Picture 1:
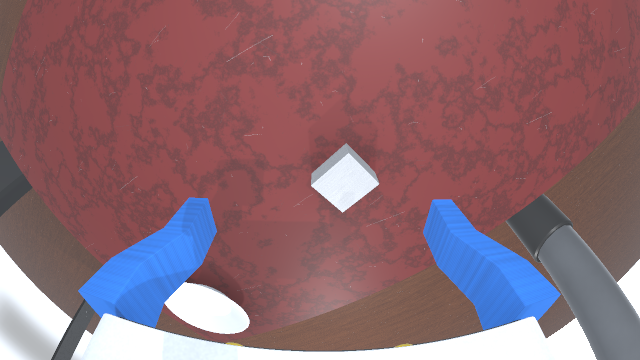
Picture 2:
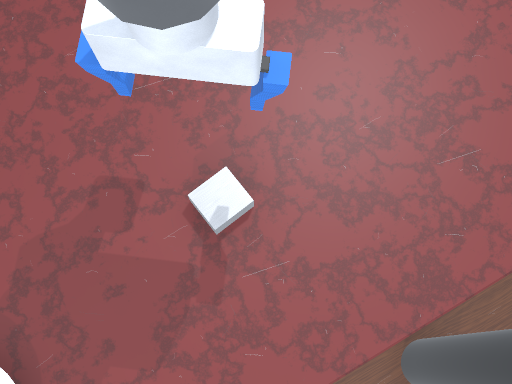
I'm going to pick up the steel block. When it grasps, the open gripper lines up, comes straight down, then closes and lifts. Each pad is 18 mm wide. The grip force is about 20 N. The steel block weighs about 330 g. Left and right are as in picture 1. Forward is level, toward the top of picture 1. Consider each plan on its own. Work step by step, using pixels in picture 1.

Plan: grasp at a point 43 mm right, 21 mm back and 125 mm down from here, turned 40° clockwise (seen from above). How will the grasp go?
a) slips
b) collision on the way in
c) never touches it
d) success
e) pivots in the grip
Open fingertips: [331, 114] and [403, 178]
Their height above the table: 12 mm
Way in: clear.
Between the pads: nothing. They close 4 mm to the side of it.
Answer: c

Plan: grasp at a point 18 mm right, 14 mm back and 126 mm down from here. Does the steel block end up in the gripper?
Open fingertips: [287, 139] and [393, 141]
Their height above the table: 11 mm
Way in: clear.
The fingers overlap it by 12 mm from their tips.
They meet a corner or a slope.
That's too steep for friction to hold.
Answer: No

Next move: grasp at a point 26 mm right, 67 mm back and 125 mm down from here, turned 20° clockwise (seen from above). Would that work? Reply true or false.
Open fingertips: [301, 177] and [389, 205]
Their height above the table: 12 mm
Way in: clear.
The fingers overlap it by 11 mm from their tips.
Width at the pads: 46 mm
Once gripped, the pads press on it about 10° from head-on.
Weight: about 330 g
Center of mass: [344, 178], 13 mm horizontally from the middle of where it's gripped
The pads can hold that.
Answer: true

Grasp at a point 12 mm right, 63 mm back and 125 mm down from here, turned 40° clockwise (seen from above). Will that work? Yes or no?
Open fingertips: [295, 159] and [367, 213]
Their height above the table: 12 mm
Way in: clear.
The fingers overlap it by 11 mm from their tips.
Width at the pads: 42 mm
Once gripped, the pads press on it head-on.
Weight: about 330 g
Center of mass: [344, 178], 16 mm horizontally from the middle of where it's gripped
The pads can hold that.
Answer: Yes

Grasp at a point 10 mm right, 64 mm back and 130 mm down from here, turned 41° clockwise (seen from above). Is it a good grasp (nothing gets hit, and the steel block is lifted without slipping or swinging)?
Open fingertips: [293, 158] and [363, 211]
Their height above the table: 7 mm
Way in: clear.
The fingers overlap it by 16 mm from their tips.
Width at the pads: 42 mm
Once gripped, the pads press on it head-on.
Weight: about 330 g
Center of mass: [344, 178], 18 mm horizontally from the middle of where it's gripped
The pads can hold that.
Answer: Yes

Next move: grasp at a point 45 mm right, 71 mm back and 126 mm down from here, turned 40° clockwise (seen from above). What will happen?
Open fingertips: [331, 167] and [396, 218]
Their height above the table: 11 mm
Way in: a finger hits the steel block at [325, 179].
Answer: A finger hits the steel block on the way in.

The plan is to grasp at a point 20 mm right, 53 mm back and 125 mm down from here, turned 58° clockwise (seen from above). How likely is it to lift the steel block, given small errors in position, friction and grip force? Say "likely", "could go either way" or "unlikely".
Open fingertips: [315, 140] and [364, 213]
Their height above the table: 12 mm
Way in: clear.
The fingers overlap it by 11 mm from their tips.
Width at the pads: 46 mm
Once gripped, the pads press on it about 10° from head-on.
Weight: about 330 g
Center of mass: [344, 178], 2 mm horizontally from the middle of where it's gripped
The pads can hold that.
Answer: likely

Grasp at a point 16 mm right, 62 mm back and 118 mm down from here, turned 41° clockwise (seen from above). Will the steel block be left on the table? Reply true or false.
Open fingertips: [298, 161] and [371, 217]
Their height above the table: 19 mm
Way in: clear.
The fingers overlap it by 4 mm from their tips.
Width at the pads: 42 mm
Once gripped, the pads press on it head-on.
Weight: about 330 g
Center of mass: [344, 178], 11 mm horizontally from the middle of where it's gripped
The pads can hold that.
Answer: false
